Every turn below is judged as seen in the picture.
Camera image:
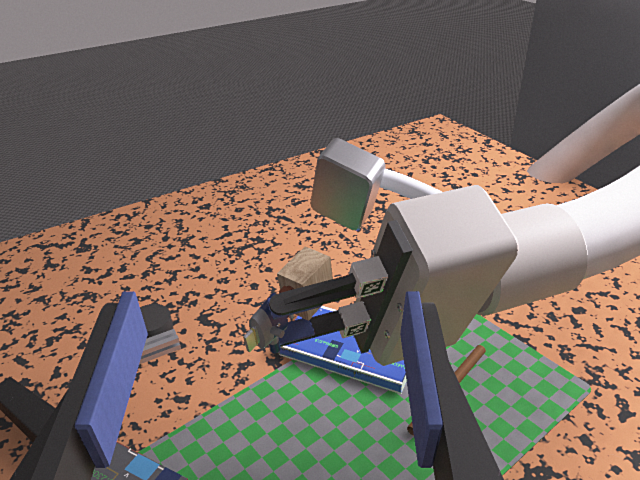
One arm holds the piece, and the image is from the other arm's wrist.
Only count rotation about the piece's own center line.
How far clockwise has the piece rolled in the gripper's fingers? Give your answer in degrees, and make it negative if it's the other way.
-18
